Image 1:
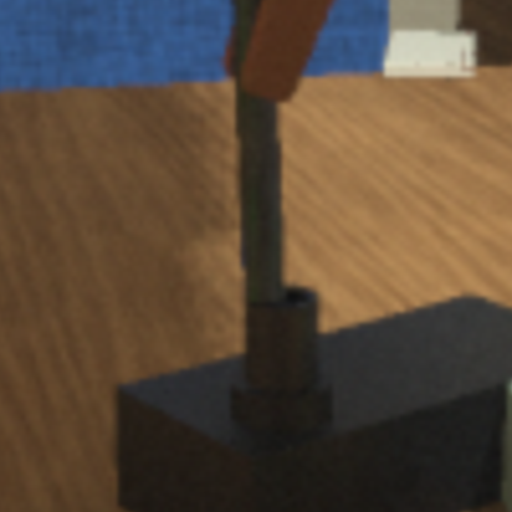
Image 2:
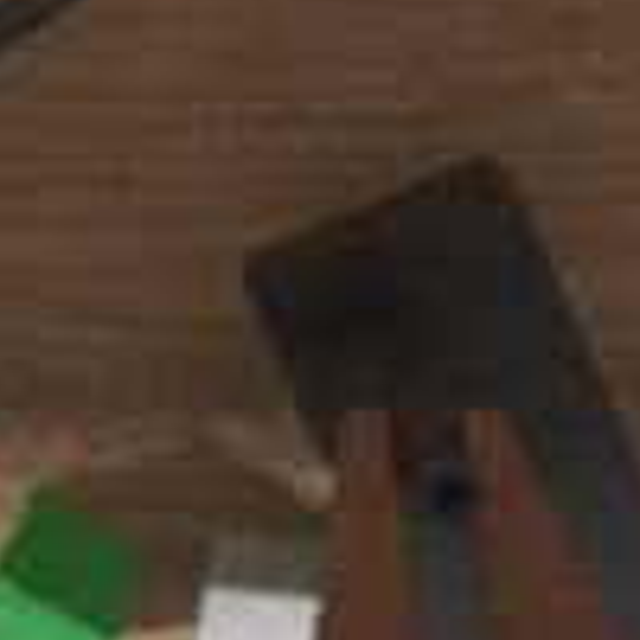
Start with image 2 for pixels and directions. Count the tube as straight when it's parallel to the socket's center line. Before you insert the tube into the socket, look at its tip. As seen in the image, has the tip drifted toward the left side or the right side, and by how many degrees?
The left side, 5 degrees
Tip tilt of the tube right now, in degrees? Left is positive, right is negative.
+5°
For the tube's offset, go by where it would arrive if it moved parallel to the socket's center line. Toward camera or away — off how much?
3 mm toward the camera.
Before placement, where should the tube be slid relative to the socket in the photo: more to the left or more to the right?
It should be slid more to the right.
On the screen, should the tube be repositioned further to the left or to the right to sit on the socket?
It should be repositioned further to the right.
